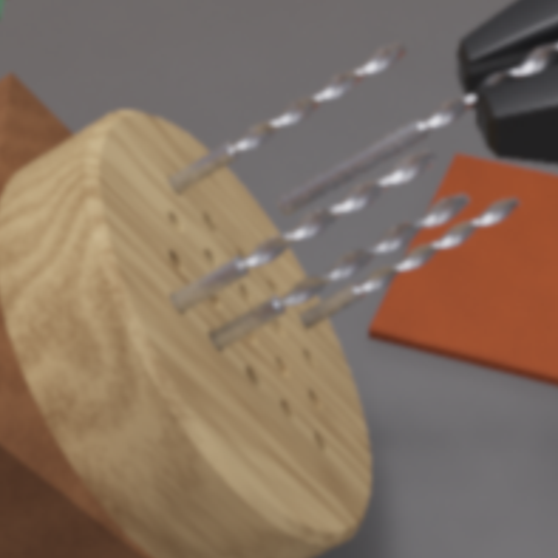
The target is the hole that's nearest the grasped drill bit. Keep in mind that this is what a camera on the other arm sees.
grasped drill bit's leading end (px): (282, 207)
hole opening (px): (211, 258)
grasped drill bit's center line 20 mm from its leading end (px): (391, 145)
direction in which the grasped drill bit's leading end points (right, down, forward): [-0.84, 0.48, 0.24]
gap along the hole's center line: 14.8 mm
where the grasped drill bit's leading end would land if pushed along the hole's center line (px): (204, 253)
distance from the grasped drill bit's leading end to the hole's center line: 2.0 mm
